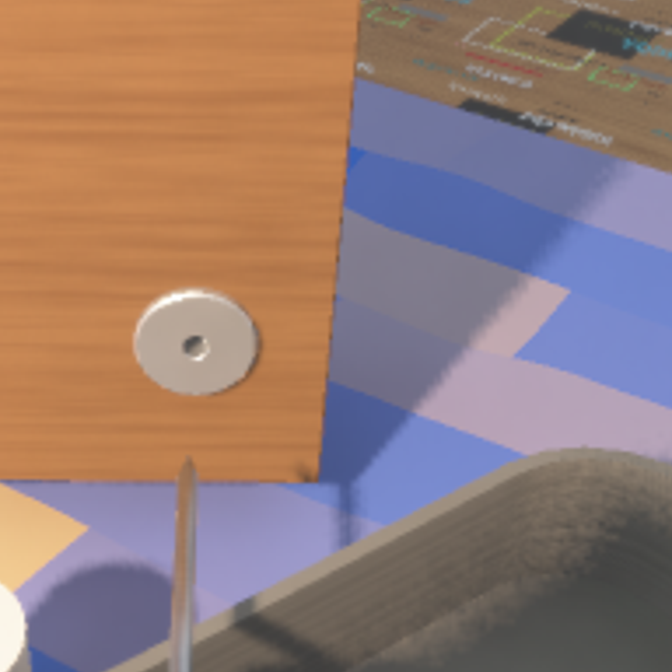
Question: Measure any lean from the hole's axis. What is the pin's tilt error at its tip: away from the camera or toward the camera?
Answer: The tip is off by 4° toward the camera.
